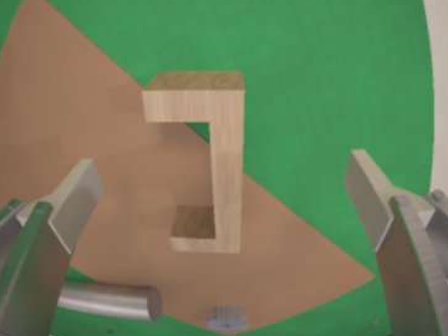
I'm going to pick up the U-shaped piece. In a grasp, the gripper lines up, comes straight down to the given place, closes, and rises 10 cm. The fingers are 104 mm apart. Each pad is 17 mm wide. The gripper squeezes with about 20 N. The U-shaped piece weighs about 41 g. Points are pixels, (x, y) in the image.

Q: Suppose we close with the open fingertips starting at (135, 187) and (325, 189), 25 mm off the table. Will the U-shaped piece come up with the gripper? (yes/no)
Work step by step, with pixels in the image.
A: Way in: clear.
The fingers overlap it by 4 mm from their tips.
Width at the pads: 14 mm
Once gripped, the pads press on it head-on.
Weight: about 41 g
Center of mass: (214, 174), 8 mm horizontally from the middle of where it's gripped
The pads can hold that.
Answer: yes
